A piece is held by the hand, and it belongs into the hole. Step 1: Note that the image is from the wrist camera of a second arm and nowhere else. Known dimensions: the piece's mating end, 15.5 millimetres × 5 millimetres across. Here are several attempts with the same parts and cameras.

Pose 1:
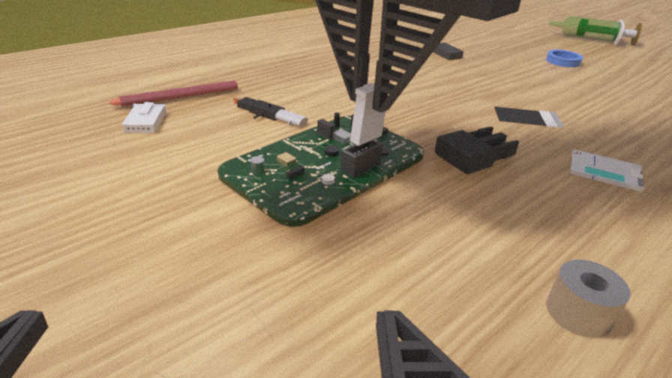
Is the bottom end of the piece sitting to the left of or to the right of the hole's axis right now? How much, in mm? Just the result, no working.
right, 1.0 mm
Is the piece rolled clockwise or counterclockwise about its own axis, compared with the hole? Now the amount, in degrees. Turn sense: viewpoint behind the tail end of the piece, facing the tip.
0 degrees
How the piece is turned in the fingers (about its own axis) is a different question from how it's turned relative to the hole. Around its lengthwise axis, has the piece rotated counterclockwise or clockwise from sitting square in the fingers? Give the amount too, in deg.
0 degrees
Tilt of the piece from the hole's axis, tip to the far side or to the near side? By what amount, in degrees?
0 degrees
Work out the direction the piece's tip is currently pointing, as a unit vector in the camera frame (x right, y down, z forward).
[-0.10, 0.81, 0.57]

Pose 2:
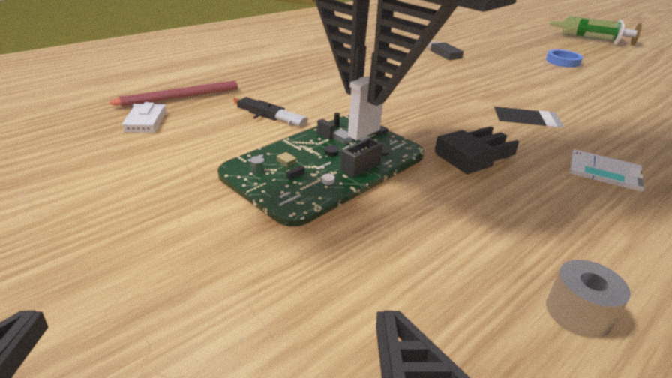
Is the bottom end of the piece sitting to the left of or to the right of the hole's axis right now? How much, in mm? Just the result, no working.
0.0 mm
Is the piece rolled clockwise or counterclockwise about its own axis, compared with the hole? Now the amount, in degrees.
0 degrees
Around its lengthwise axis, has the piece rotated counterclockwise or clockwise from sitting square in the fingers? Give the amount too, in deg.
0 degrees
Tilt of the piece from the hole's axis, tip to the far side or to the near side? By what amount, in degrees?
0 degrees
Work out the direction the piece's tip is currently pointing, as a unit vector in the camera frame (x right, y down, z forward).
[-0.05, 0.82, 0.56]

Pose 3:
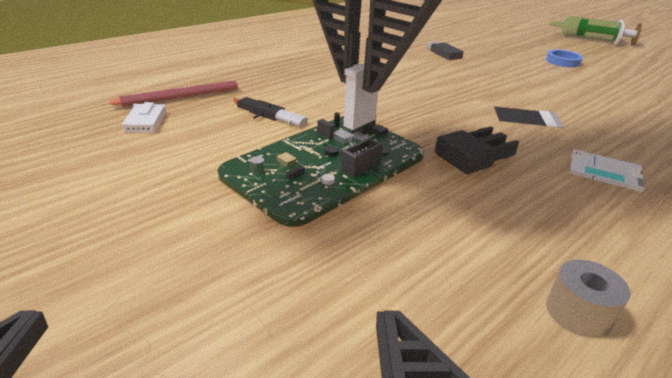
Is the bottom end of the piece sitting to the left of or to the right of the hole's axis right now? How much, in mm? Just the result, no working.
left, 2.2 mm
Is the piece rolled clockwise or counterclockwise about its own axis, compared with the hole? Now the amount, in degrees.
counterclockwise, 3 degrees
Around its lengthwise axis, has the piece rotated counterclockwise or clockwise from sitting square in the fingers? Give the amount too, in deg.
counterclockwise, 3 degrees
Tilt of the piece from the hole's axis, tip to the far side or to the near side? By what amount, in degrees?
near side, 1 degree
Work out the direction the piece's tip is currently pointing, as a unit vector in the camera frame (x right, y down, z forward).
[-0.04, 0.84, 0.55]

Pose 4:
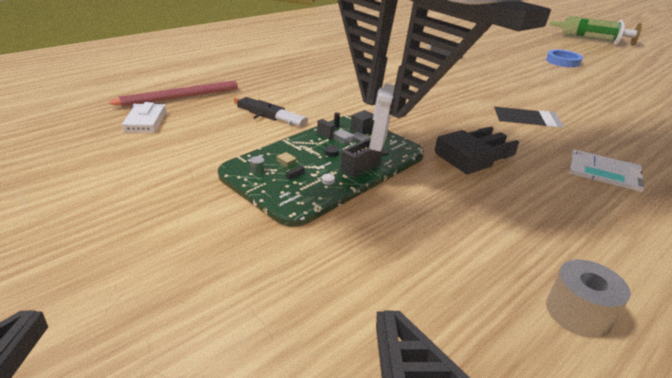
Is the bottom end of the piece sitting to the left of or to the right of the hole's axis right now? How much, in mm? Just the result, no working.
right, 6.5 mm
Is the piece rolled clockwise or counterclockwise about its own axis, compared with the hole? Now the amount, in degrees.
counterclockwise, 30 degrees
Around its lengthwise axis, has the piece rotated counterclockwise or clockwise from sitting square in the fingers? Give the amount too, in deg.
counterclockwise, 30 degrees
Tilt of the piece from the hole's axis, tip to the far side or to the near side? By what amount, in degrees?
near side, 3 degrees
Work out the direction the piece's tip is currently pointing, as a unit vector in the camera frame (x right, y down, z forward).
[-0.13, 0.84, 0.53]

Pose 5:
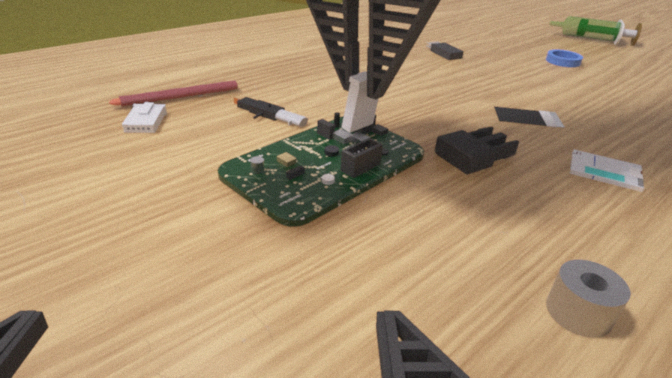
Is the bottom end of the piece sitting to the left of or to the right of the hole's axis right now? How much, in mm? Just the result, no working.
left, 3.3 mm
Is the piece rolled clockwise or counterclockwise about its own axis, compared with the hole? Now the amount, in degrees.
0 degrees
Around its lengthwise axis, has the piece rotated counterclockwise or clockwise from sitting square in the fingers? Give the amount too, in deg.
0 degrees
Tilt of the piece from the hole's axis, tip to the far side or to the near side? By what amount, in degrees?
far side, 3 degrees
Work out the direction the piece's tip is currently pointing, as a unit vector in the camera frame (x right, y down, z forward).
[-0.16, 0.77, 0.61]

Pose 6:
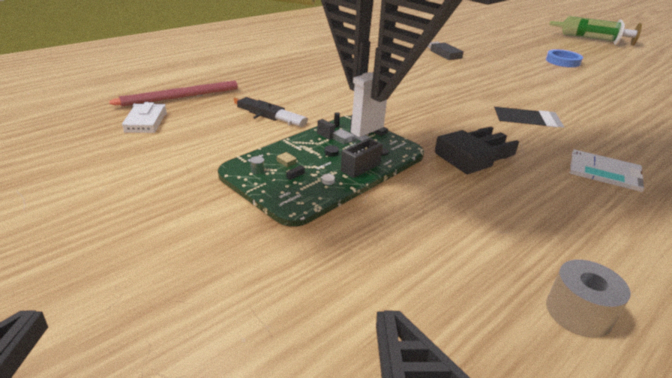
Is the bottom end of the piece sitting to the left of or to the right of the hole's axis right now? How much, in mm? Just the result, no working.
right, 1.4 mm
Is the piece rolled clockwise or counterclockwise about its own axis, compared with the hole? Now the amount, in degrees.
clockwise, 2 degrees
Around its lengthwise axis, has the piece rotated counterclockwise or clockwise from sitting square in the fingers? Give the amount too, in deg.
0 degrees
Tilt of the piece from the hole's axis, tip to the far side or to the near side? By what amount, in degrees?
0 degrees
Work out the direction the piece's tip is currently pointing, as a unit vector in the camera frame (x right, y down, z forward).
[-0.05, 0.82, 0.56]

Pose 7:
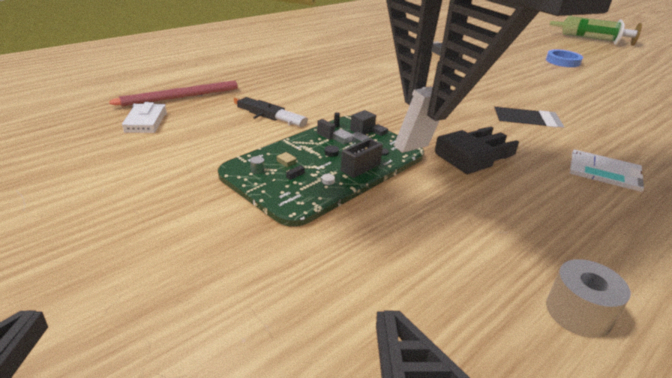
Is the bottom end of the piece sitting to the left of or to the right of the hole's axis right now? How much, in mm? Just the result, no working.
right, 20.1 mm
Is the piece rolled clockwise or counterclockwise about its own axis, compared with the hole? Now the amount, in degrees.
clockwise, 7 degrees
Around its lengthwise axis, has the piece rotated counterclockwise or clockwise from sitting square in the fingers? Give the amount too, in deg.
counterclockwise, 10 degrees
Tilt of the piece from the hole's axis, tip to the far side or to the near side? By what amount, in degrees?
far side, 2 degrees
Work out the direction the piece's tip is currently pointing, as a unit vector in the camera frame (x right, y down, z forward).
[-0.25, 0.76, 0.60]

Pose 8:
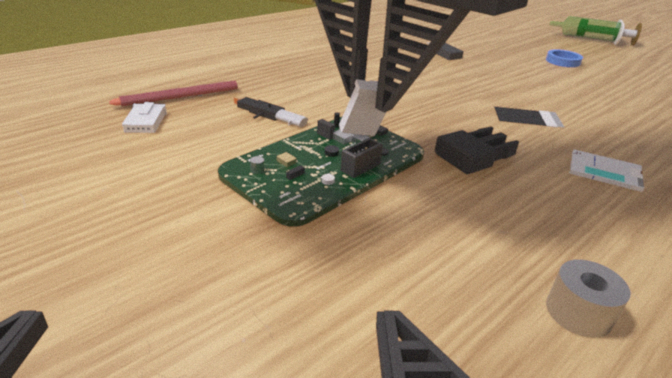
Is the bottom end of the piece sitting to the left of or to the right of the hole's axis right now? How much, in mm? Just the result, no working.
left, 3.3 mm
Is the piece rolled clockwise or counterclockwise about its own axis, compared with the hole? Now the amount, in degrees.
clockwise, 31 degrees
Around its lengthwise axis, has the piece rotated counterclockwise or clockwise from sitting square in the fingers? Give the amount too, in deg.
clockwise, 31 degrees
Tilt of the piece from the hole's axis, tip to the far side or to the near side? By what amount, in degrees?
far side, 14 degrees
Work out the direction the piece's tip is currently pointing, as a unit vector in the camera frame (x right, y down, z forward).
[-0.30, 0.62, 0.73]
